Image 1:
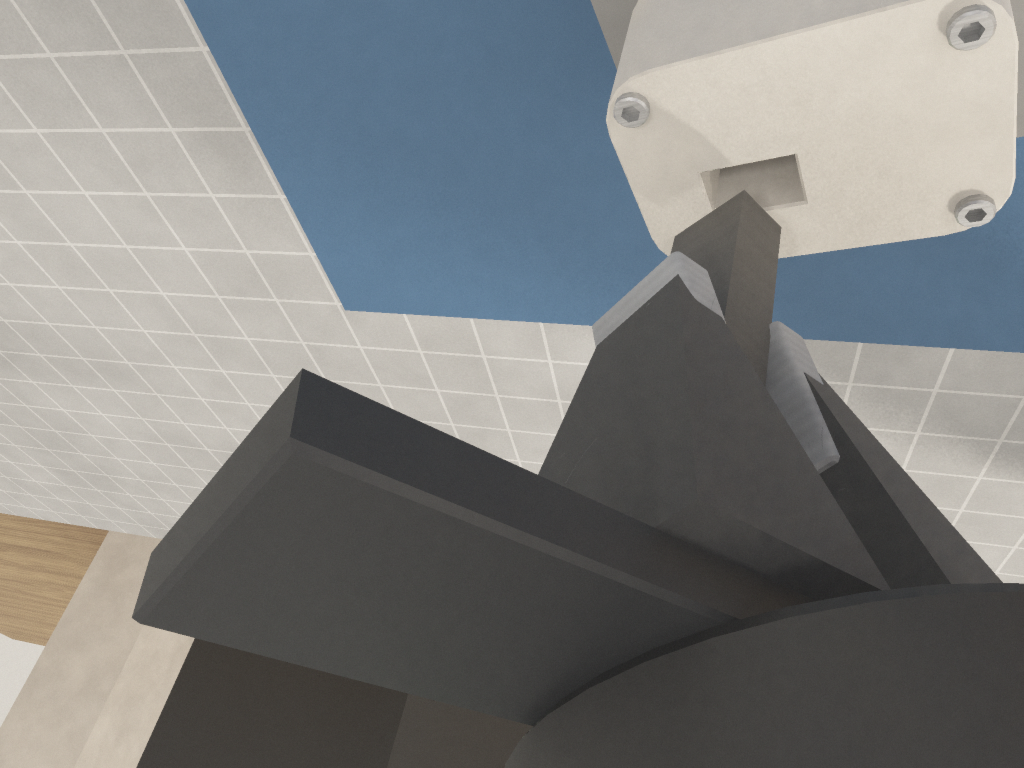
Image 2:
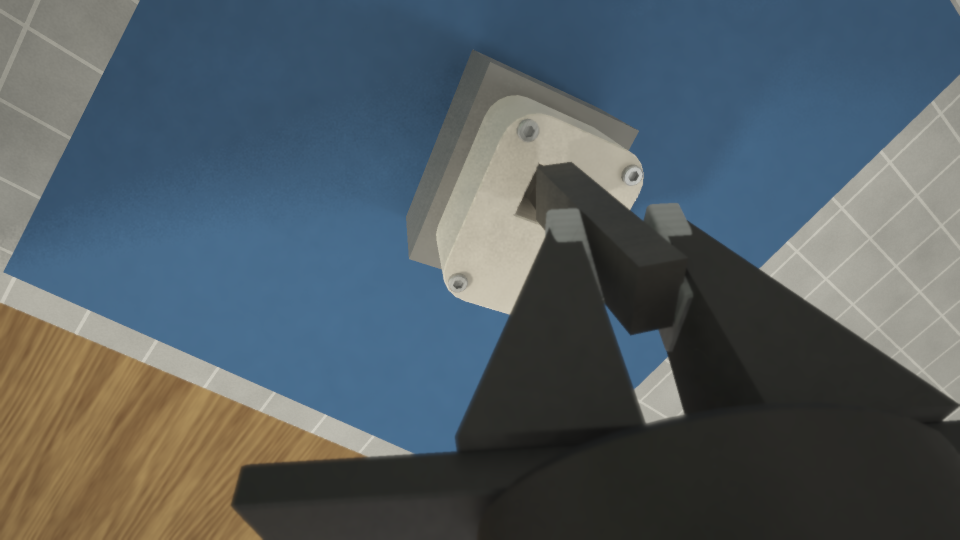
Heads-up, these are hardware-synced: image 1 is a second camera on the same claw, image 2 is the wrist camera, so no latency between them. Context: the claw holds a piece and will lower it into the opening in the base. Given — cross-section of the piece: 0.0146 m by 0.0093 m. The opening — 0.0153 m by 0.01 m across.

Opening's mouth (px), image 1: [752, 188]
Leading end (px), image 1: [726, 231]
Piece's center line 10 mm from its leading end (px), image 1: [720, 270]
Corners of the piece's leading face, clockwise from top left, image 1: [674, 236], [744, 189], [781, 227], [710, 269]
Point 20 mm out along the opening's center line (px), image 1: [744, 275]
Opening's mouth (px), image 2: [543, 196]
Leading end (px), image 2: [553, 191]
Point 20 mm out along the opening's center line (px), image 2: [563, 224]
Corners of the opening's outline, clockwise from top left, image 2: [539, 164], [571, 177], [546, 226], [515, 214]
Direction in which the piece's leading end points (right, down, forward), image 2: [-0.26, -0.49, 0.83]
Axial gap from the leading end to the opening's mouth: 8.1 mm
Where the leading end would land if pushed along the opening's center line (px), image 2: [545, 181]
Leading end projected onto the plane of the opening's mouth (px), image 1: [730, 198]
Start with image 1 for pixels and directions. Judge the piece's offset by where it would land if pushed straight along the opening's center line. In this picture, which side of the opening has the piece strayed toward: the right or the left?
It has strayed toward the left.
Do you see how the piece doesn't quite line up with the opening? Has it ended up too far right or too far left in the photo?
It's ended up too far left.
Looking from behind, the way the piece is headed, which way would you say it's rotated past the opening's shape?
Counterclockwise.
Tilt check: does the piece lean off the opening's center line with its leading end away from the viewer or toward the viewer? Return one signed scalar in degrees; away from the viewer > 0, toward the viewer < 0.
+6.5
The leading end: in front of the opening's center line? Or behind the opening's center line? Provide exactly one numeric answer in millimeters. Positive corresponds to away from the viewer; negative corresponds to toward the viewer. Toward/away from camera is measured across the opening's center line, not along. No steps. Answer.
+2.4
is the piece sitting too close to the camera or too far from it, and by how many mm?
too far from the camera, 2.4 mm
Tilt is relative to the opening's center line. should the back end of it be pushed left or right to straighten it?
right
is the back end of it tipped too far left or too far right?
left
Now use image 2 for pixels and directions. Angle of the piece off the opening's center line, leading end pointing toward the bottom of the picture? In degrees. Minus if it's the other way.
-2.9
